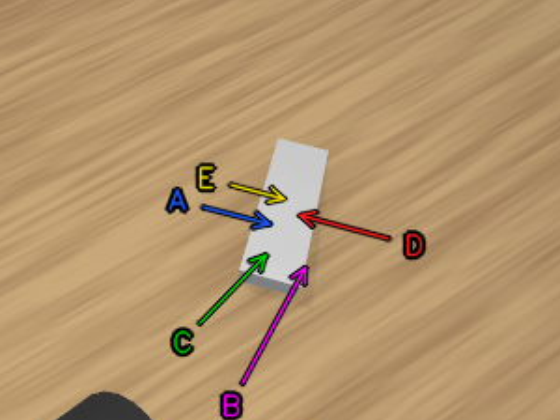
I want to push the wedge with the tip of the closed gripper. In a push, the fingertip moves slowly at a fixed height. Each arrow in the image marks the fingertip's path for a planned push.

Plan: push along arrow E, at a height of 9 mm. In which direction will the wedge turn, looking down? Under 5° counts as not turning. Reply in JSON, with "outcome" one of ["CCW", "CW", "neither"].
{"outcome": "CW"}
